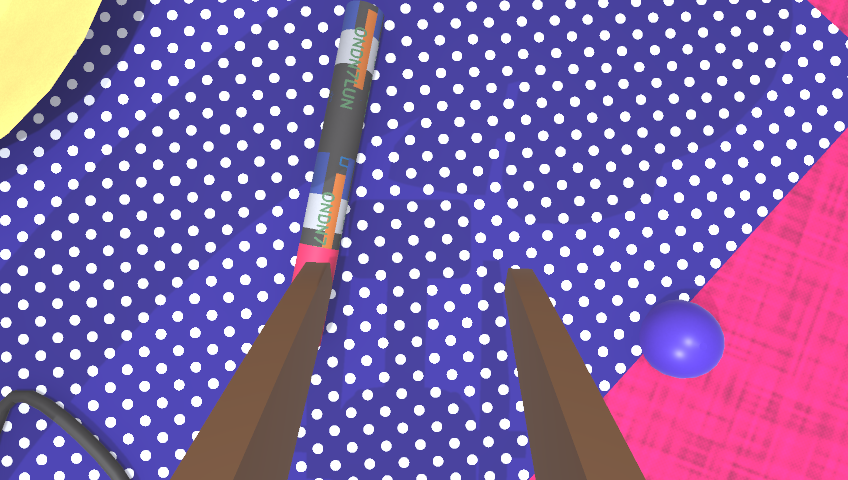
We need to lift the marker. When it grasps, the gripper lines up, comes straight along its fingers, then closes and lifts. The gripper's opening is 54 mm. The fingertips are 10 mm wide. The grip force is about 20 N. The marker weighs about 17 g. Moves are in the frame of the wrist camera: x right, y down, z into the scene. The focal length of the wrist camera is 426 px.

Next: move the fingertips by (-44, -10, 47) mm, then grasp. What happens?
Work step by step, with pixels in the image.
Open fingertips: (249, 239) and (378, 243)
Their height above the table: 6 mm
Way in: clear.
The fingers overlap it by 16 mm from their tips.
Width at the pads: 18 mm
Once gripped, the pads press on it head-on.
Weight: about 17 g
Center of mass: (333, 176)
The pads can hold that.
Answer: It's held firmly, and lifts cleanly.

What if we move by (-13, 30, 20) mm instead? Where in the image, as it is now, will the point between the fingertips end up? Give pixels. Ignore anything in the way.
(384, 354)

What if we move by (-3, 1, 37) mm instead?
(412, 269)

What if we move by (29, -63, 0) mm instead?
(513, 70)

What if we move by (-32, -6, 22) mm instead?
(331, 254)

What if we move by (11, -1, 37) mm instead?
(448, 265)

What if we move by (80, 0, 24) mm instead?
(640, 270)

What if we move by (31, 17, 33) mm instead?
(500, 313)
